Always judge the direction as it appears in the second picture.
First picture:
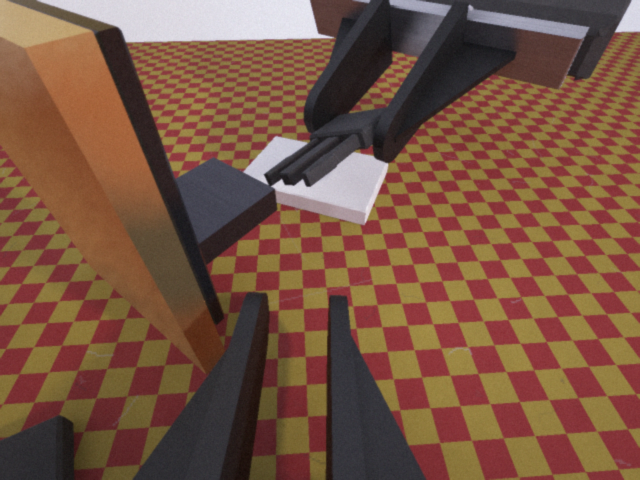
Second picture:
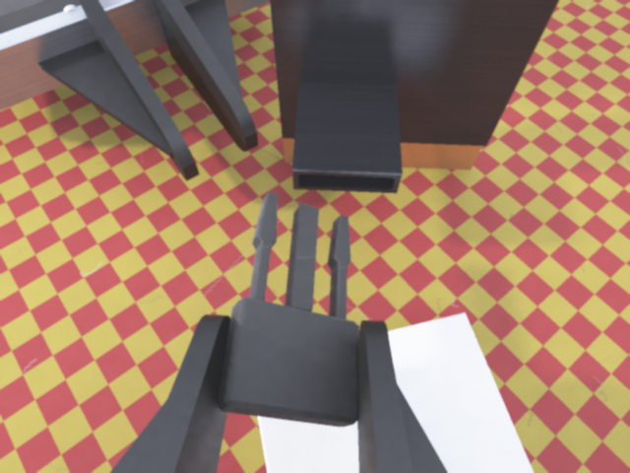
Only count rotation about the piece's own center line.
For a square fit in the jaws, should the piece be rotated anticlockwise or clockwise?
Anticlockwise

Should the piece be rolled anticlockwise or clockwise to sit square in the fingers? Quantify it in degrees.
Anticlockwise, 25°
